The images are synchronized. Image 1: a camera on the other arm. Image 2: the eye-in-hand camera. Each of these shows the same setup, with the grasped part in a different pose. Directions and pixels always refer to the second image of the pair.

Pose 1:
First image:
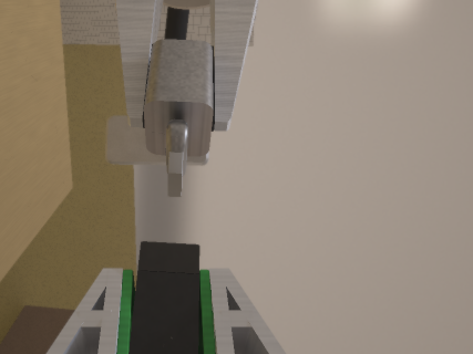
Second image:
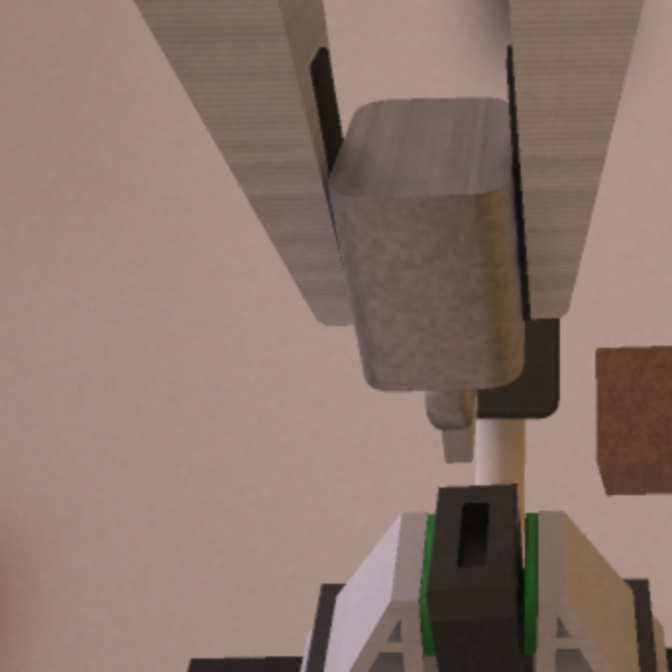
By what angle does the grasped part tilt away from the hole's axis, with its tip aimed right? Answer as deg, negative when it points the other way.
0

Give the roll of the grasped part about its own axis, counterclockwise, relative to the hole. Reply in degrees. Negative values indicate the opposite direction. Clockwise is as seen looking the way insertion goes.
0

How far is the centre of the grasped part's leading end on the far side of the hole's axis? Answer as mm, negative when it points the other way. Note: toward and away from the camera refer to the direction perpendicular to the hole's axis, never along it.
0.0

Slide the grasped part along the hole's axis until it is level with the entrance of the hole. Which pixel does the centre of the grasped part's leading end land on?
(473, 534)

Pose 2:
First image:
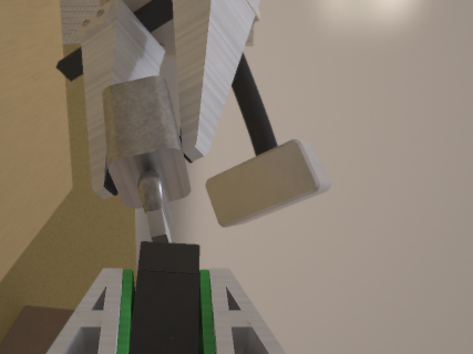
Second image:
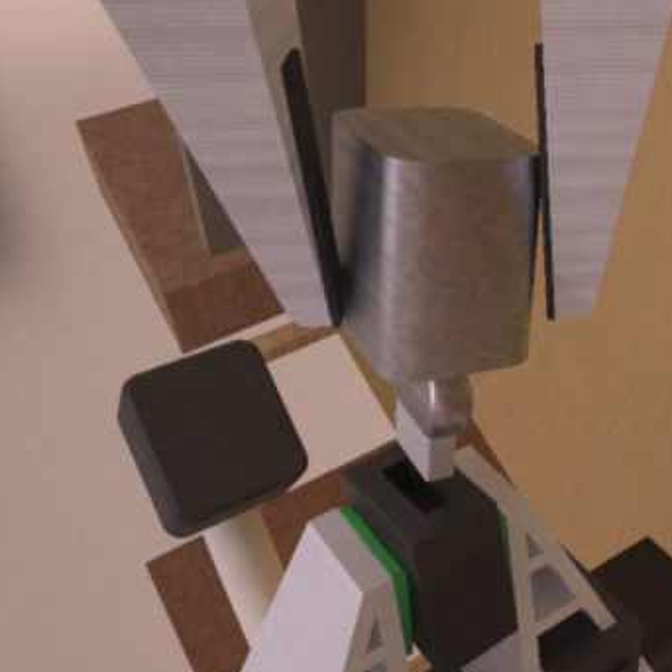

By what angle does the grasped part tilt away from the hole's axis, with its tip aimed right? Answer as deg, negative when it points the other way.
-12

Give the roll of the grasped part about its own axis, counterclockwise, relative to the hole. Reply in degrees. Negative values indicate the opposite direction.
-8

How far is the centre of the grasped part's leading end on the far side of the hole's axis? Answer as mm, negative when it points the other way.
0.8

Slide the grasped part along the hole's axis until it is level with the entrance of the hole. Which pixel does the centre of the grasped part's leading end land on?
(428, 477)

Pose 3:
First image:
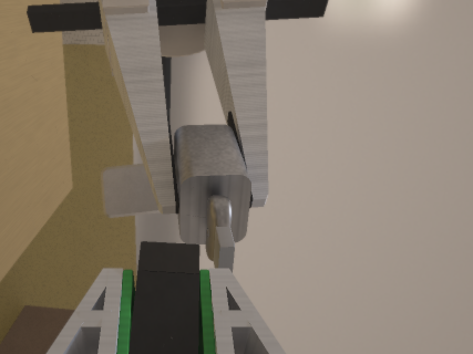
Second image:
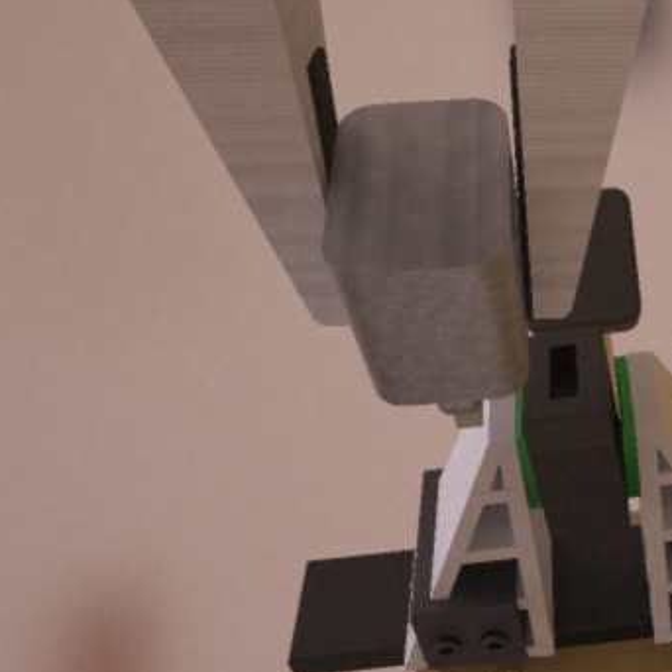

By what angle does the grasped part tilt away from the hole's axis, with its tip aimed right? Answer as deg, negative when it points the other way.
-3

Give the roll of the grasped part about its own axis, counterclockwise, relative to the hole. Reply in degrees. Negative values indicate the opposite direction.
0

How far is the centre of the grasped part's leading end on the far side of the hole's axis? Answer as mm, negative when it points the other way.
-2.1

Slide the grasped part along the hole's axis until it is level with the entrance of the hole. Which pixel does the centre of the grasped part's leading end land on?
(473, 404)
